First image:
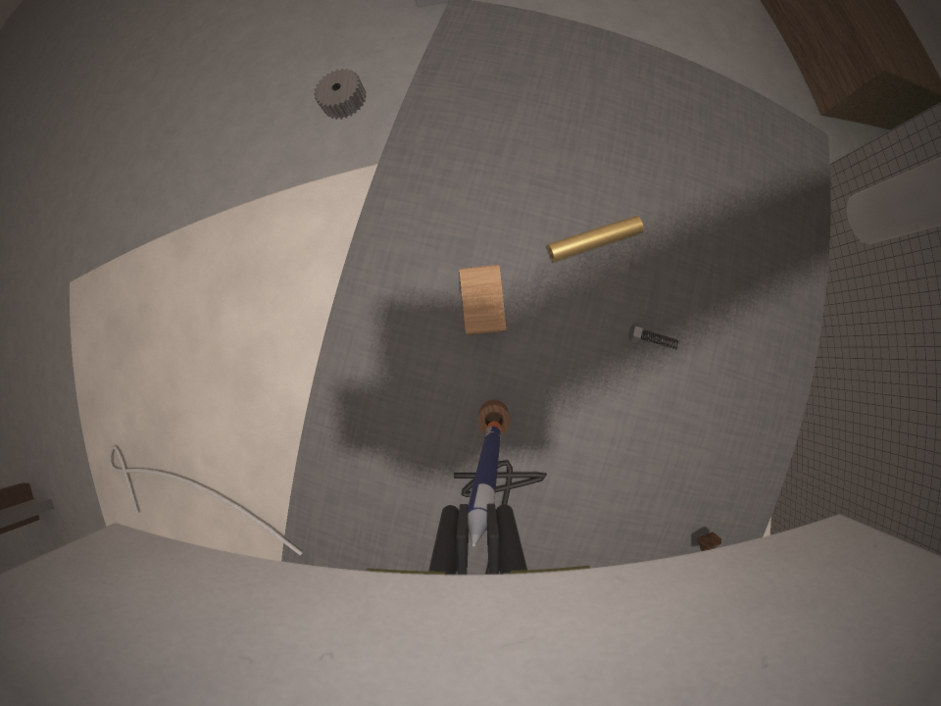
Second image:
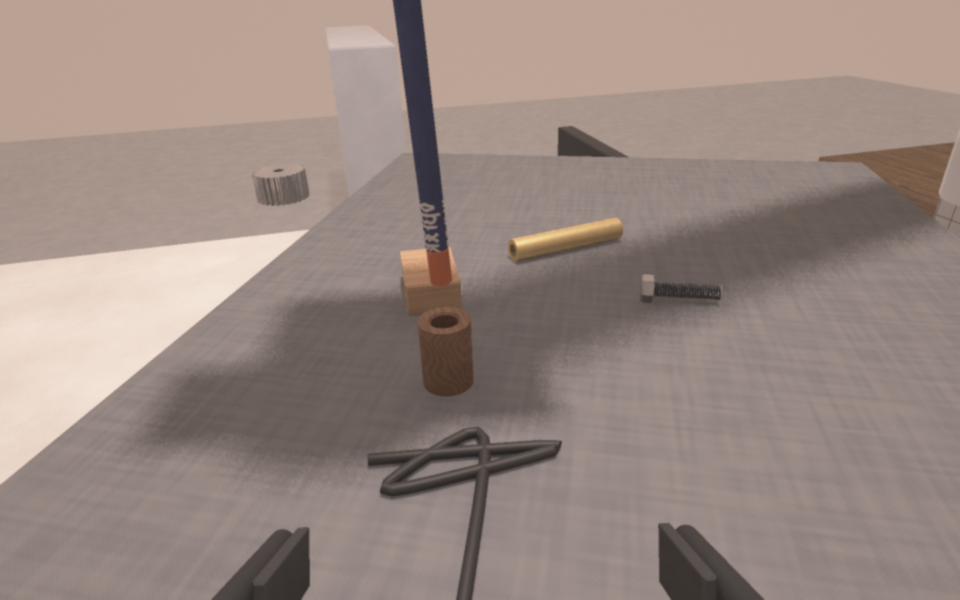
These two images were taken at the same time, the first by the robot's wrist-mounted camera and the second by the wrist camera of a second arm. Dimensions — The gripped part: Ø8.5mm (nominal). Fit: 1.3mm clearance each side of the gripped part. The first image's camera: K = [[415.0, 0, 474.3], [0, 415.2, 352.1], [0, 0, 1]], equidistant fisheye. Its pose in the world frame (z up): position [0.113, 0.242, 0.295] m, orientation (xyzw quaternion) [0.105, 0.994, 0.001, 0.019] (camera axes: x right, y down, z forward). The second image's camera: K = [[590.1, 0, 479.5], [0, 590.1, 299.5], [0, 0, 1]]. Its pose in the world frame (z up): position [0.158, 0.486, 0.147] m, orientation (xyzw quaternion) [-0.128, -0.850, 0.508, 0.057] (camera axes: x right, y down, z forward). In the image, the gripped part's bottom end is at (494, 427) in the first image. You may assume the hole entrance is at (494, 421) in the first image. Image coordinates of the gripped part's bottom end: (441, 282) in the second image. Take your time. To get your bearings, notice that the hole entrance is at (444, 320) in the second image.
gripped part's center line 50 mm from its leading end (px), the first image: (490, 449)
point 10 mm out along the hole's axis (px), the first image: (494, 423)
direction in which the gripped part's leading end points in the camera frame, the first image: [0.08, -0.03, 1.00]
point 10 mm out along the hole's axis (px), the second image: (442, 297)
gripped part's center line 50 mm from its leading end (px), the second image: (425, 152)
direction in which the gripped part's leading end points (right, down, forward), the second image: [0.07, 0.86, 0.50]
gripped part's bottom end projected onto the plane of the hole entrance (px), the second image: (444, 321)
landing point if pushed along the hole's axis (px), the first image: (494, 422)
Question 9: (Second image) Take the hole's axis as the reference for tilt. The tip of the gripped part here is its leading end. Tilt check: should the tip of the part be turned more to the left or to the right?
left
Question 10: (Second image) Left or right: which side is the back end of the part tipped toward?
Left
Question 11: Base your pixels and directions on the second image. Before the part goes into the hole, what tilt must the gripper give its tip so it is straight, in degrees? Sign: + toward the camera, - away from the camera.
+2°
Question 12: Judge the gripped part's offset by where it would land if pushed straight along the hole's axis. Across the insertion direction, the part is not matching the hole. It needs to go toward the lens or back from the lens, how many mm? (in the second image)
Back from the lens, 1.1 mm.
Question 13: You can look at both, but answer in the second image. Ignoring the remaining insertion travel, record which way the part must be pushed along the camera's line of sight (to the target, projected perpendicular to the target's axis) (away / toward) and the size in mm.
Away, 1.1 mm
